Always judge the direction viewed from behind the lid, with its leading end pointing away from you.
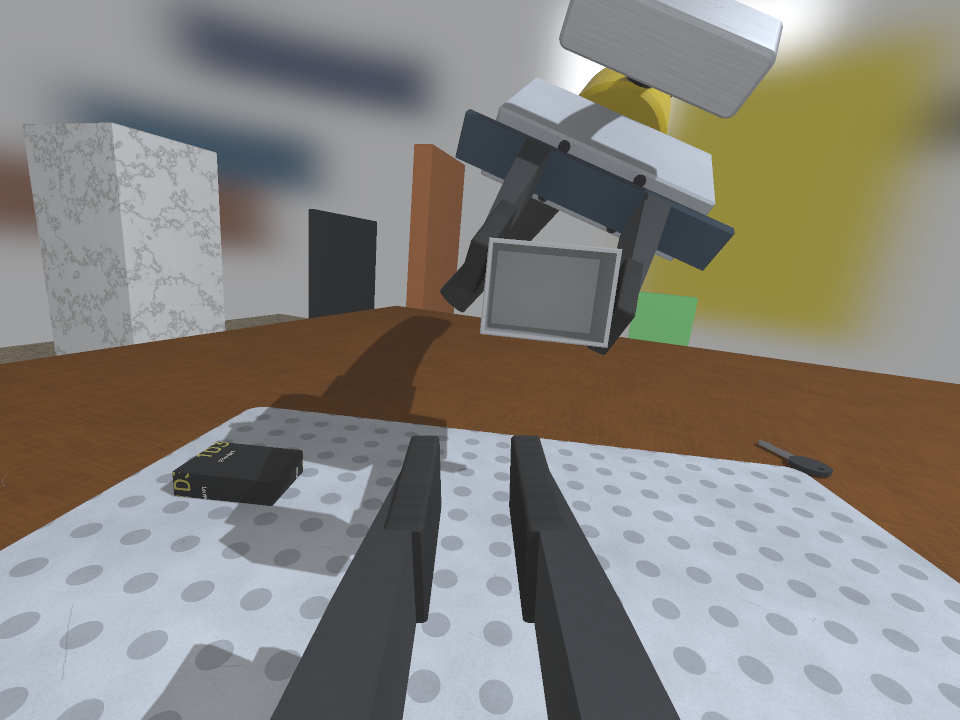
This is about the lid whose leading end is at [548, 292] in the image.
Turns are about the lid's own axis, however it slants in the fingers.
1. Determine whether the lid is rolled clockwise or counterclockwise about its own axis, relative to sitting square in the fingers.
clockwise
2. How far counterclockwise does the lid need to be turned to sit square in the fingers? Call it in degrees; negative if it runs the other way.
19.3
